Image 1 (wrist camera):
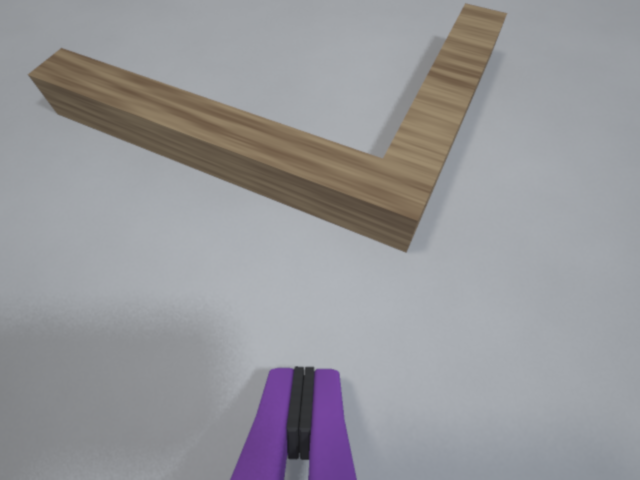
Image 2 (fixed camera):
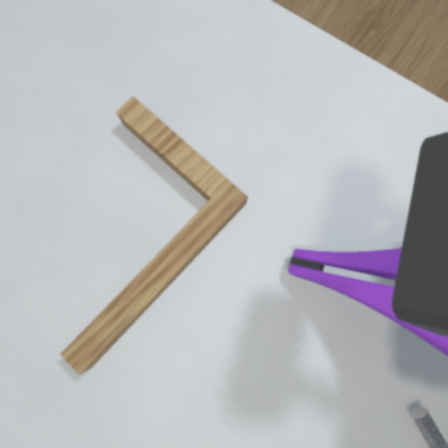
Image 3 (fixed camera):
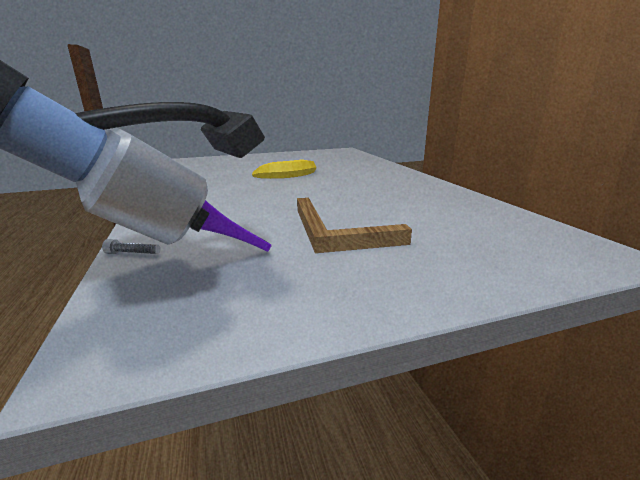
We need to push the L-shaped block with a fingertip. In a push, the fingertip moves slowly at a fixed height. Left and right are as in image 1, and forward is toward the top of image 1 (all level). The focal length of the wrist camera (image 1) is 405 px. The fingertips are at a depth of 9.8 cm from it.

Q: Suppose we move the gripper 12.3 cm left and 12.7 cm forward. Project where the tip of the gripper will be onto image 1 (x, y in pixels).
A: (6, 55)

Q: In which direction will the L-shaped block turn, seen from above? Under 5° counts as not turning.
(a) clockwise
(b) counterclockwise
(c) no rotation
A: c
